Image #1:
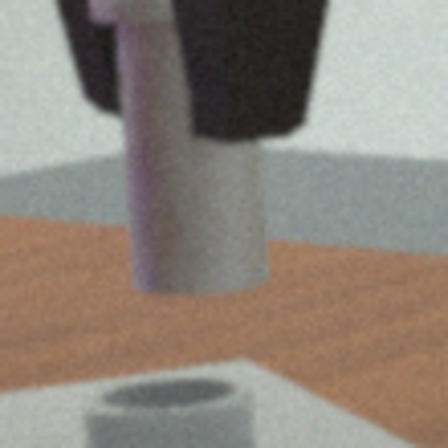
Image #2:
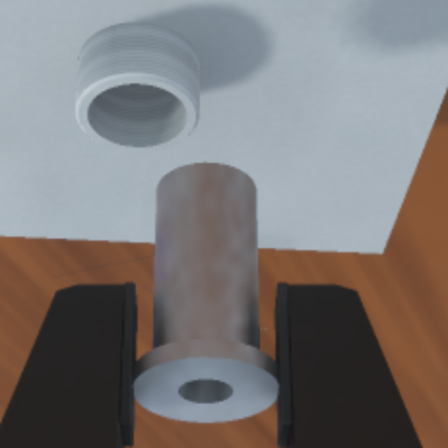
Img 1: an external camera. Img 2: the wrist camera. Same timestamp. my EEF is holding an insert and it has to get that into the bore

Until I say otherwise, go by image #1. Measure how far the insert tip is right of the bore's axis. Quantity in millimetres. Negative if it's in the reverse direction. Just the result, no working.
+3.2
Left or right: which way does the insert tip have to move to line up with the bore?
left
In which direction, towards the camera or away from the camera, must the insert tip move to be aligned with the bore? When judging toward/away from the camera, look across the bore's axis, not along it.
away
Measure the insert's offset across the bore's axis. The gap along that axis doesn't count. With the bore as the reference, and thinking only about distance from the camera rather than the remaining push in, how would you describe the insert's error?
Closer to the camera than the target
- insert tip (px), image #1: [200, 282]
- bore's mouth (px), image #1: [167, 393]
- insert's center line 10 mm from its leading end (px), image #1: [193, 162]
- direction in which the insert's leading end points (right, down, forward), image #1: [0.03, 0.99, 0.13]
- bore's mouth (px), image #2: [137, 116]
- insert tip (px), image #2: [206, 192]
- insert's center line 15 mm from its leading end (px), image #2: [206, 311]
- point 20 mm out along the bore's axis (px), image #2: [132, 267]
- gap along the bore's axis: 10.6 mm
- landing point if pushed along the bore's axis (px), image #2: [206, 114]
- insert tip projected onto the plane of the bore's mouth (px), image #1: [208, 409]
